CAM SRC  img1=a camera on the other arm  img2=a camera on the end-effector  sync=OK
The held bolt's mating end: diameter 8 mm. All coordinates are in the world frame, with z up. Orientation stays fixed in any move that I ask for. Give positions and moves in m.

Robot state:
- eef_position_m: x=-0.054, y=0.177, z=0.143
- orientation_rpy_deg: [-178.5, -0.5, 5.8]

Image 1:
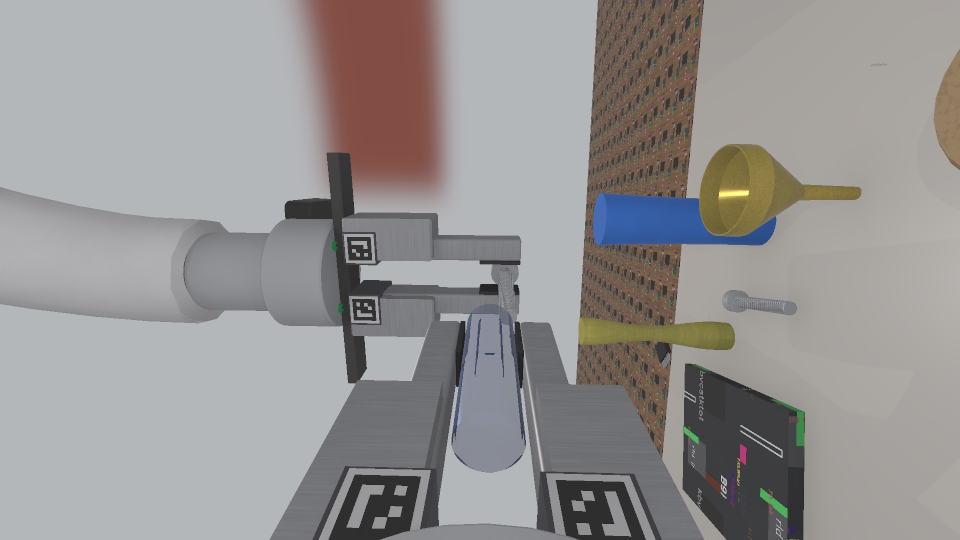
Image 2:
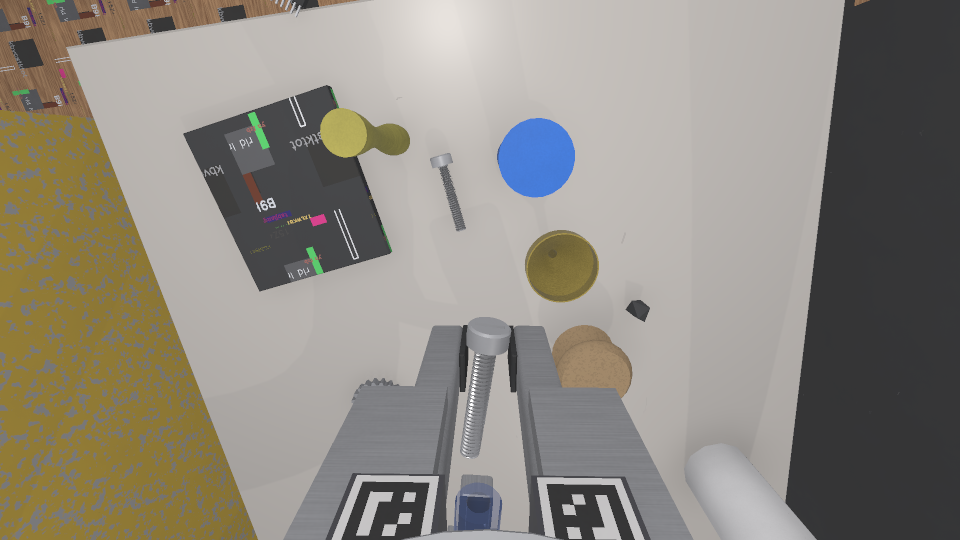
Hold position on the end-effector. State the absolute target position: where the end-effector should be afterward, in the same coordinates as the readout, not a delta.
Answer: x=-0.054, y=0.177, z=0.143
